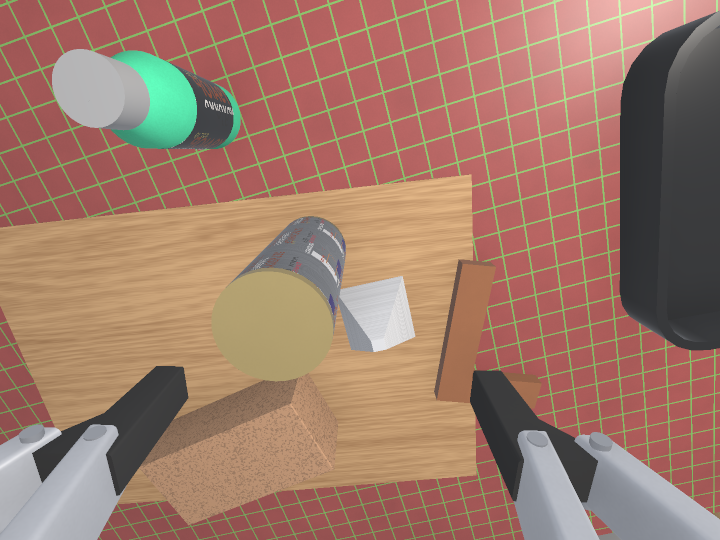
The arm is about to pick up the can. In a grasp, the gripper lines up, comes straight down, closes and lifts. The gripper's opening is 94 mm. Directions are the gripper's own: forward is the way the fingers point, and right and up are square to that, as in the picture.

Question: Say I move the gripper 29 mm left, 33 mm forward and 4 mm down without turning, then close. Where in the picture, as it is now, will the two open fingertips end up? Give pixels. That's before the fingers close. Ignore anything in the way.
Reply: [154, 342] and [379, 345]

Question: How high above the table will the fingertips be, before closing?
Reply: 141 mm

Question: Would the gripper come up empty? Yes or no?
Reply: Yes
